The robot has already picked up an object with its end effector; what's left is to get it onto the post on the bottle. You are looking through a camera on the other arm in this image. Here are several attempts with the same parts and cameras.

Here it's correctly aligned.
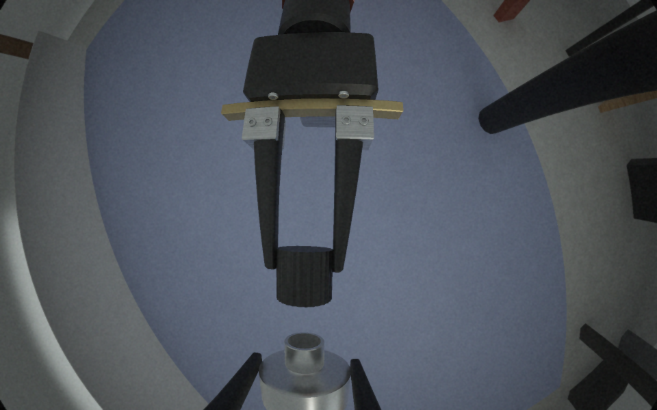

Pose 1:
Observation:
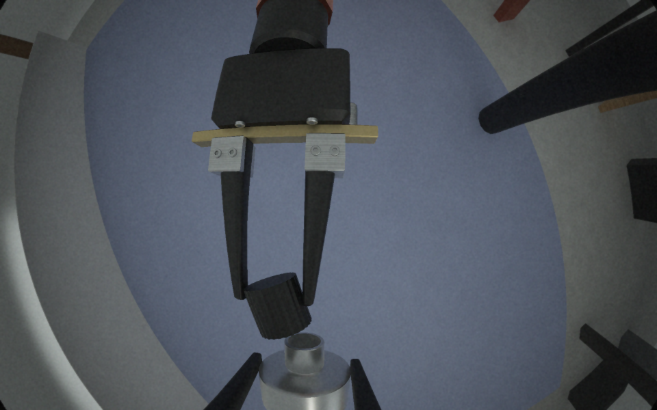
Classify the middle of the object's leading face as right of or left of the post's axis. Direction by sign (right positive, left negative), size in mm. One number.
-8.9

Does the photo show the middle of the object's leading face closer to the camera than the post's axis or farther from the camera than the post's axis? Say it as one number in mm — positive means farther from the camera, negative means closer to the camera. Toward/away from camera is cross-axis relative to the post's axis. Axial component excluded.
-1.2
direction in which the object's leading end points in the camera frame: [0.29, 0.95, -0.05]

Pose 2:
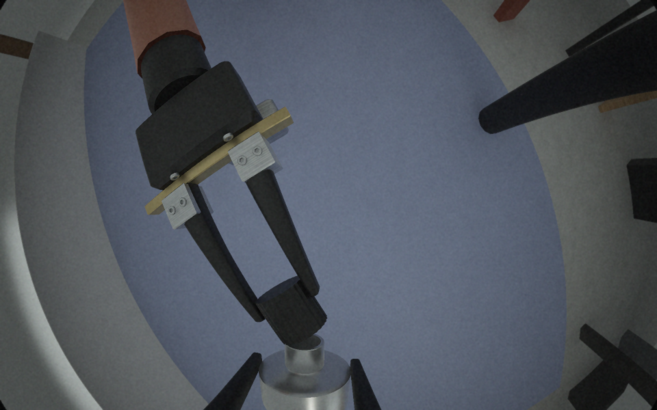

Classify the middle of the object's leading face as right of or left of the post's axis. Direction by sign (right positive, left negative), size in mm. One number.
0.0

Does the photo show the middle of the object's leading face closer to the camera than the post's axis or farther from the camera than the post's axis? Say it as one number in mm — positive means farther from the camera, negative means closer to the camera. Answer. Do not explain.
0.3
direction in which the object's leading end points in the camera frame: [0.50, 0.87, -0.03]

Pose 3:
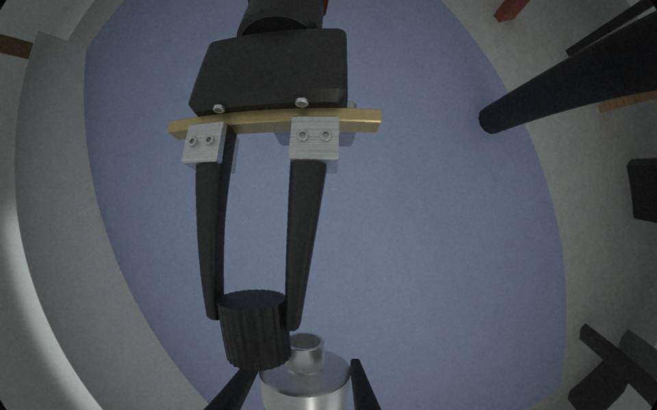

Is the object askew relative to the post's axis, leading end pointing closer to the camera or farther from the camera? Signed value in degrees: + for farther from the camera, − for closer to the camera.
-0.9

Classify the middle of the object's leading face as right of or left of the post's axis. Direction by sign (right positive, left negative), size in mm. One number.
-20.6

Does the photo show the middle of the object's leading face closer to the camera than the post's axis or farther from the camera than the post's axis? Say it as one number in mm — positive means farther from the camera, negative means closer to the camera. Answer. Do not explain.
-24.4
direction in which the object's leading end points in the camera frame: [0.04, 1.00, -0.08]

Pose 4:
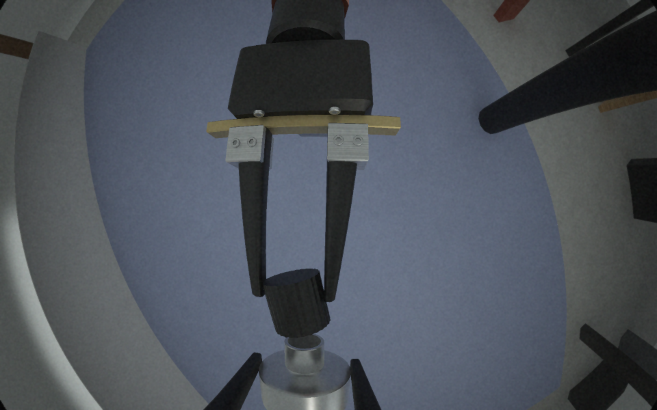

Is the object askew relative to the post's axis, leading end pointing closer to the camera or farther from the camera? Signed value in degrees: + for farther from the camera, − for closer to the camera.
0.6

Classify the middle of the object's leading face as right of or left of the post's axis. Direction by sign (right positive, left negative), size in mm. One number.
-0.6

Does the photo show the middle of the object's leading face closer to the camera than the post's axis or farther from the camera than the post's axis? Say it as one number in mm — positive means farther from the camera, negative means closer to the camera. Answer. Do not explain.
-5.4
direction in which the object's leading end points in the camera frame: [0.20, 0.98, -0.04]

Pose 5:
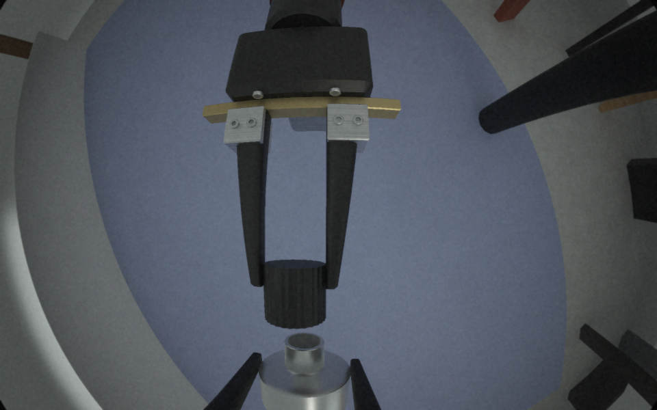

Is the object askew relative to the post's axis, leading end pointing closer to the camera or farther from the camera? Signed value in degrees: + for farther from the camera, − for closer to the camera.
-1.8

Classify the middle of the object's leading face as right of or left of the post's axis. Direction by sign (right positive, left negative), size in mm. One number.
-4.1

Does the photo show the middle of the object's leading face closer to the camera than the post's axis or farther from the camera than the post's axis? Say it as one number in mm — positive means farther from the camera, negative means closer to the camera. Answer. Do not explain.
-12.5
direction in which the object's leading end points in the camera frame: [0.00, 0.99, -0.10]

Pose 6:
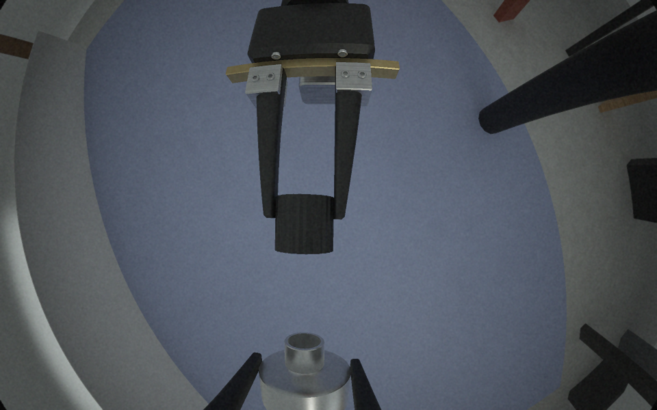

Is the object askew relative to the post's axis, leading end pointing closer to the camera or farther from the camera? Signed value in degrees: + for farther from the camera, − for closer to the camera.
0.0

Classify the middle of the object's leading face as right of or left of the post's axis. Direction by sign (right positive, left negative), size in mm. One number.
-0.3

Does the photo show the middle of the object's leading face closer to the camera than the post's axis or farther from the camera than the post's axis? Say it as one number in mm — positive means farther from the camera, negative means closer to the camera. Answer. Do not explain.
-3.1
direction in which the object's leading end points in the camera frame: [-0.02, 1.00, -0.07]

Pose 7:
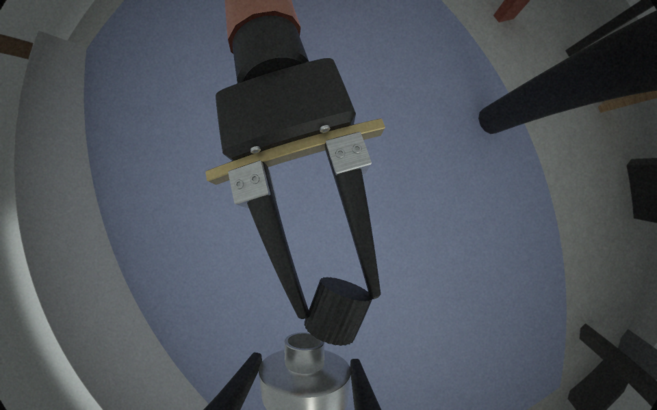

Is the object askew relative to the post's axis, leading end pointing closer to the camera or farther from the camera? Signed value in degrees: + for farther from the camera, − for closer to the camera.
3.9

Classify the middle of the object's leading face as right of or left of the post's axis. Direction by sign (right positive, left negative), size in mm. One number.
12.6
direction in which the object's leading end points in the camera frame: [-0.33, 0.94, -0.02]
